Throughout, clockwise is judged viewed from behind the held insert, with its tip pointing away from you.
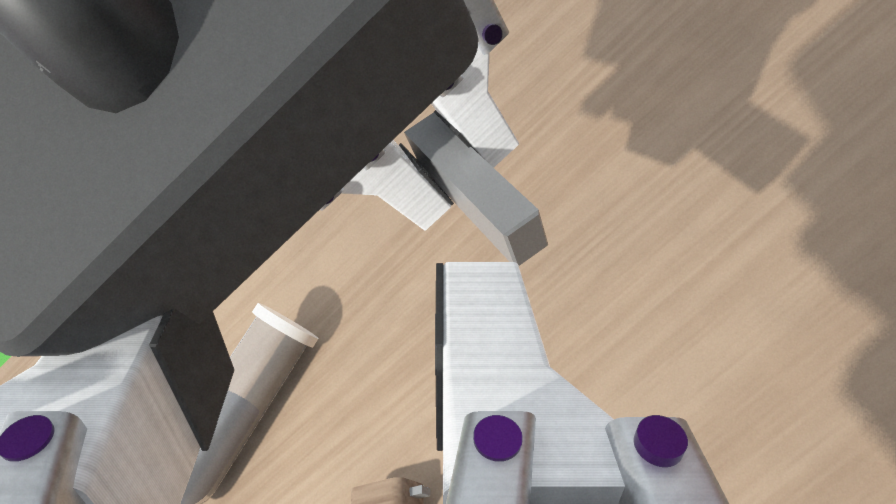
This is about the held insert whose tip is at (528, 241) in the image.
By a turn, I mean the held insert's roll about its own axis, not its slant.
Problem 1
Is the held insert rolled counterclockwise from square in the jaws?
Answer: yes
